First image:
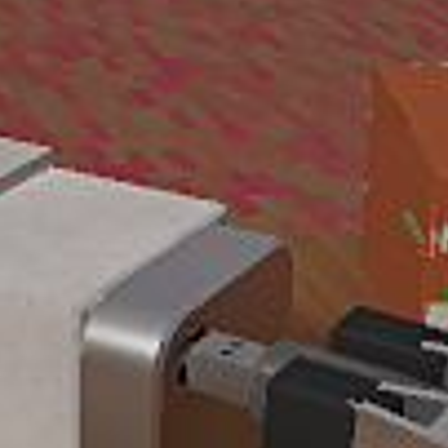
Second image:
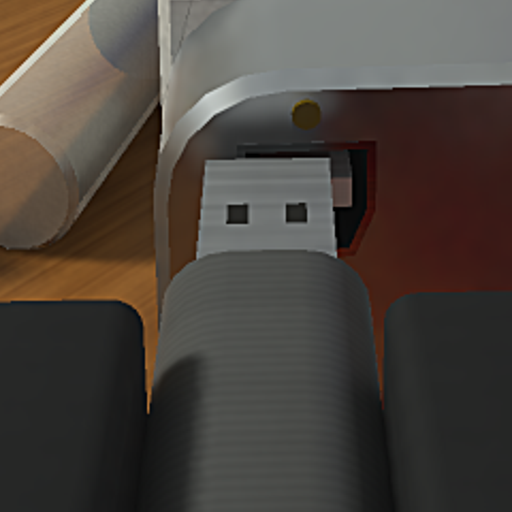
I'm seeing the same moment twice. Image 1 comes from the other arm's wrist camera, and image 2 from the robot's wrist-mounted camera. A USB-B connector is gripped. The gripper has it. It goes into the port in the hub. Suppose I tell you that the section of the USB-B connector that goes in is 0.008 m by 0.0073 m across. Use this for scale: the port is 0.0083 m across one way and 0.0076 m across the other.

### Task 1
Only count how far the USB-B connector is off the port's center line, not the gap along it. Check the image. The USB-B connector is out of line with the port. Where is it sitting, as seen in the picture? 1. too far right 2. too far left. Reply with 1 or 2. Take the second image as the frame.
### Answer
2

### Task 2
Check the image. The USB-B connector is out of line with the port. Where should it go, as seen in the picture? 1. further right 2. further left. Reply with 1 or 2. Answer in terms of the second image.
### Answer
1

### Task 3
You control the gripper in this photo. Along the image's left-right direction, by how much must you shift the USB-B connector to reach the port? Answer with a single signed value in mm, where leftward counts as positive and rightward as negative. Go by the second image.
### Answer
-2.6 mm

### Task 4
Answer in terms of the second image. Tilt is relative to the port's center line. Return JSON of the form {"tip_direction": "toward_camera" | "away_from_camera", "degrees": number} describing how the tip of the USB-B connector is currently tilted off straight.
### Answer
{"tip_direction": "toward_camera", "degrees": 2}

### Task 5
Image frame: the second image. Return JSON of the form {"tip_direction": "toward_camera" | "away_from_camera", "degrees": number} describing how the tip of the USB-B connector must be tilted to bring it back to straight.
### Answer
{"tip_direction": "away_from_camera", "degrees": 2}

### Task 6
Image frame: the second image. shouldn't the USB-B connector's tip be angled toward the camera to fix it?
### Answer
no

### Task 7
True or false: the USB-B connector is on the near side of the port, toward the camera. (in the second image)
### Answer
True

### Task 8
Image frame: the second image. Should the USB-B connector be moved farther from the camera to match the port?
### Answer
Yes

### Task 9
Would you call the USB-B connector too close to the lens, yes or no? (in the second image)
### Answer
Yes
